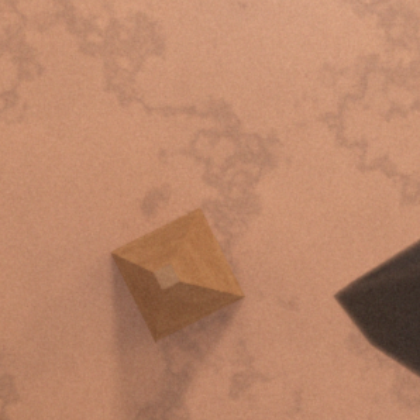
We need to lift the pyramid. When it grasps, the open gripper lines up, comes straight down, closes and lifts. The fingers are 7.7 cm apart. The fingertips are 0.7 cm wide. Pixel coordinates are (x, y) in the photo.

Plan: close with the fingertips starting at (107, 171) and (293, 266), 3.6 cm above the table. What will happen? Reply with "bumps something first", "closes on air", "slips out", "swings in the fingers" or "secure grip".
closes on air
